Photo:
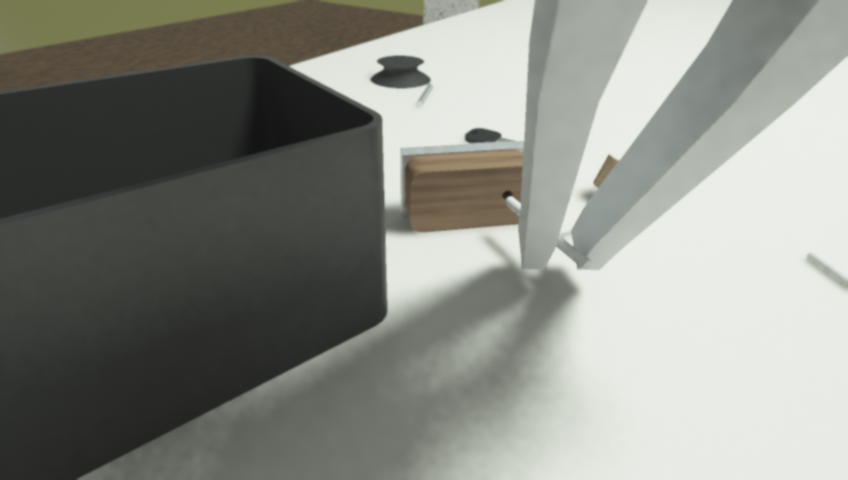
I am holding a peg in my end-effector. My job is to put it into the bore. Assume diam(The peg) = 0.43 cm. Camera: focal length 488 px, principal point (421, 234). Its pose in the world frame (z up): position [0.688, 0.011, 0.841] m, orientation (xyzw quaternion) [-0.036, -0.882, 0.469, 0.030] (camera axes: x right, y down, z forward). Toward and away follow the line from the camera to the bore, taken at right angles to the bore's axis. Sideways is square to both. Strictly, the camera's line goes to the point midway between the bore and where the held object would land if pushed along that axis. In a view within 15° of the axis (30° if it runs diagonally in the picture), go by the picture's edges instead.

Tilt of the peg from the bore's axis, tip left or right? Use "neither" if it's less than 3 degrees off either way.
Left
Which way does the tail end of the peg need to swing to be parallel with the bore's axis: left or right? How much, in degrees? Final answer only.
Left, 12 degrees
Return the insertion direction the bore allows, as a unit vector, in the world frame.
[0.09, -1.00, 0.00]
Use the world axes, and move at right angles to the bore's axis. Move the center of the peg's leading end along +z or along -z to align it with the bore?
-z
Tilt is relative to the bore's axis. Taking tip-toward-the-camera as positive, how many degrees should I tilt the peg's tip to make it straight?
-9 degrees
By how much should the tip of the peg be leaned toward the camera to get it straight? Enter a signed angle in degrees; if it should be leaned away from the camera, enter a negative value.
-9°
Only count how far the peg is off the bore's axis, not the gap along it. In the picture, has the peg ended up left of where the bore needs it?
Yes
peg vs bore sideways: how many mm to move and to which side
0.8 mm, right
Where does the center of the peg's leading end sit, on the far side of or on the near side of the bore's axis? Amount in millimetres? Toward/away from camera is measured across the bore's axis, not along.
Near side, 2.6 mm
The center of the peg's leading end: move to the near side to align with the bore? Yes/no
No
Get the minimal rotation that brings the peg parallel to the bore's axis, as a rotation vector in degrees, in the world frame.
[0, 0, -15]
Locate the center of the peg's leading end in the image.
(508, 200)
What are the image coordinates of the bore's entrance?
(507, 195)
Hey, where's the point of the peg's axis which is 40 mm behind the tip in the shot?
(570, 251)
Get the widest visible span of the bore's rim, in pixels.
11 px
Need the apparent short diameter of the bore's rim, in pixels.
9 px
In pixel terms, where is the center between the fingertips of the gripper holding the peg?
(558, 249)
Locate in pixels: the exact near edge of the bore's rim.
(504, 191)
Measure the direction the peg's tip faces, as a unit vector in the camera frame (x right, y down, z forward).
[-0.44, -0.52, 0.74]
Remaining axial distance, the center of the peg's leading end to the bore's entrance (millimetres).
7.6 mm
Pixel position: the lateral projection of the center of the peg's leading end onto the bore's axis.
(513, 203)
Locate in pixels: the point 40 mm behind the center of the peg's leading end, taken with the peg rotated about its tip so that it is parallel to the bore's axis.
(544, 255)
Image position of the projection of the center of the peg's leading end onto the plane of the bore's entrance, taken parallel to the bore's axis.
(503, 192)
